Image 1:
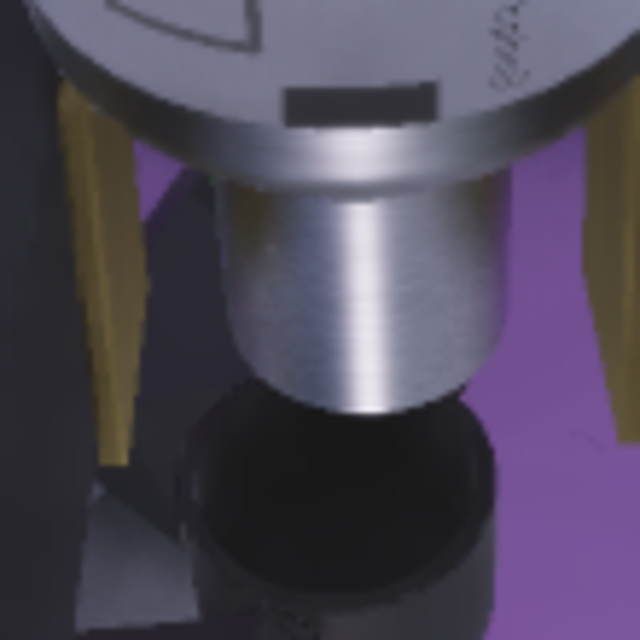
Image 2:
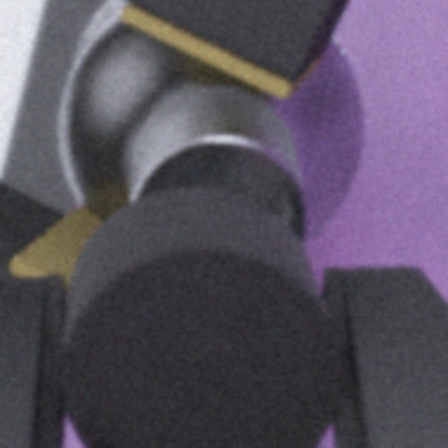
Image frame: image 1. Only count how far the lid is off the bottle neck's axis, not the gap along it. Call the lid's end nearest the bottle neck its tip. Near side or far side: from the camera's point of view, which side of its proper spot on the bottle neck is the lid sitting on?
Near side
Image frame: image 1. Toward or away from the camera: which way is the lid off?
Toward the camera
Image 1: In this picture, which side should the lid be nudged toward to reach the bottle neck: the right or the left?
It should be nudged toward the right.
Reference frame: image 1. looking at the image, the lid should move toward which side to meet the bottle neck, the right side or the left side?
the right side
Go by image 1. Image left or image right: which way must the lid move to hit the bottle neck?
Image right
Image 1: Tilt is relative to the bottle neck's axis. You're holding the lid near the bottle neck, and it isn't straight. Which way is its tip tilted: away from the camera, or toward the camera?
toward
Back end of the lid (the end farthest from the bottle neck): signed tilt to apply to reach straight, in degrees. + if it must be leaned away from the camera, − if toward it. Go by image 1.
-2°
